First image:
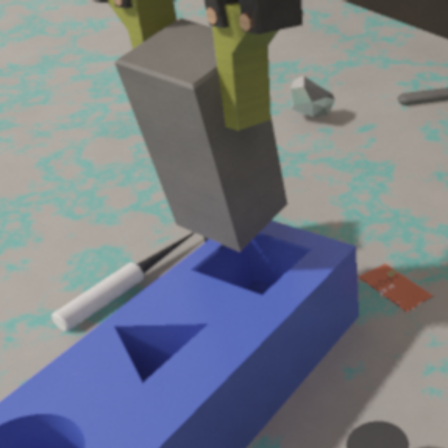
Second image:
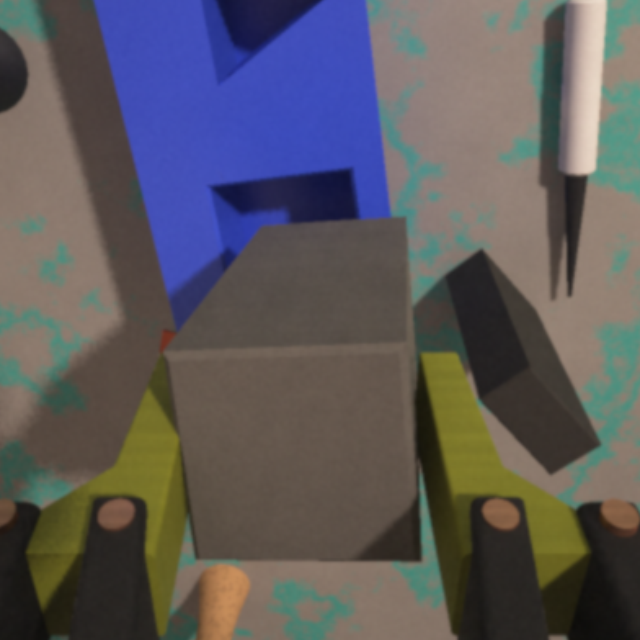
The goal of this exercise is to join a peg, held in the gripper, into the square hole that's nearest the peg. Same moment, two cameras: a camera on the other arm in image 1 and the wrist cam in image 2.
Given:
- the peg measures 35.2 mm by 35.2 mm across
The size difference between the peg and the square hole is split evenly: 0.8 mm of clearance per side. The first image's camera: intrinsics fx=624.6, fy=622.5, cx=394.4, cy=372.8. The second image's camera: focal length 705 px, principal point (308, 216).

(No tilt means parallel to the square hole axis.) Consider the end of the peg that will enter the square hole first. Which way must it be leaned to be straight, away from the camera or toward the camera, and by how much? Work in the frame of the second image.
Toward the camera, 7.5°

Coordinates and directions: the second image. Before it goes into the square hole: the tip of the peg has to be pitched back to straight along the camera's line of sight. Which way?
Toward the lens

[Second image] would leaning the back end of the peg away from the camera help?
yes

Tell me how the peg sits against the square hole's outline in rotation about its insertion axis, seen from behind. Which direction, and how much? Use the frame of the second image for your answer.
Clockwise, 2.1 degrees

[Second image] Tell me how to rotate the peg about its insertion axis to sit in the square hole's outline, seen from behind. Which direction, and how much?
Counterclockwise, 2.1 degrees

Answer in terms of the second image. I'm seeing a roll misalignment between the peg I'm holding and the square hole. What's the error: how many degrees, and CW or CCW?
2.1° CW

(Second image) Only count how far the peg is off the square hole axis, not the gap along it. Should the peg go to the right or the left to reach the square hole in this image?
The left

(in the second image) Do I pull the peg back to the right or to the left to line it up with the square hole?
left

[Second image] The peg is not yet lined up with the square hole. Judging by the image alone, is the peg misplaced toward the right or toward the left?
Toward the right

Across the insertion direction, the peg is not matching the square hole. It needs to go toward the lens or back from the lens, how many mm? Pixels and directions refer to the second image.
Toward the lens, 3.4 mm.

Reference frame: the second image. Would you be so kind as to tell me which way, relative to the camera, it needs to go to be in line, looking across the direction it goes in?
Toward the camera

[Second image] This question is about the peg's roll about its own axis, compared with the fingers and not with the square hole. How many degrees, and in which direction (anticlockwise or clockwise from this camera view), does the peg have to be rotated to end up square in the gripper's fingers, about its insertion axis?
5.7°, clockwise

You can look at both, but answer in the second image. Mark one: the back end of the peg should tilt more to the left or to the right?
right

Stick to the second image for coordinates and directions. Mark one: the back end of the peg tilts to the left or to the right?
left

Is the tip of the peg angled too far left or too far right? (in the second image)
Too far right
